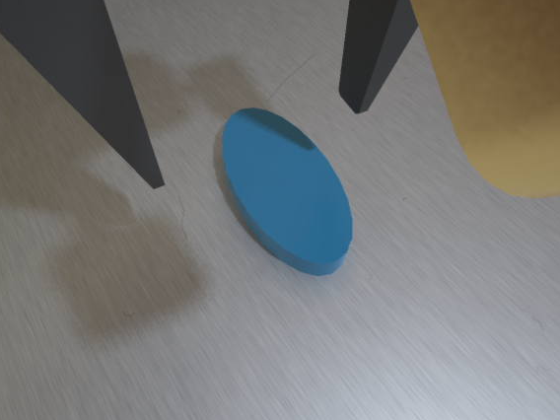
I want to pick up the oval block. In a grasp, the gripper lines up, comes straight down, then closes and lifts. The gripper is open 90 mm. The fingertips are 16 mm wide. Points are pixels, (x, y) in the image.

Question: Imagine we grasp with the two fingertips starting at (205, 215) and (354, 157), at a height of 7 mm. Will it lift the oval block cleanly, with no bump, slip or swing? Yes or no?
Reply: Yes
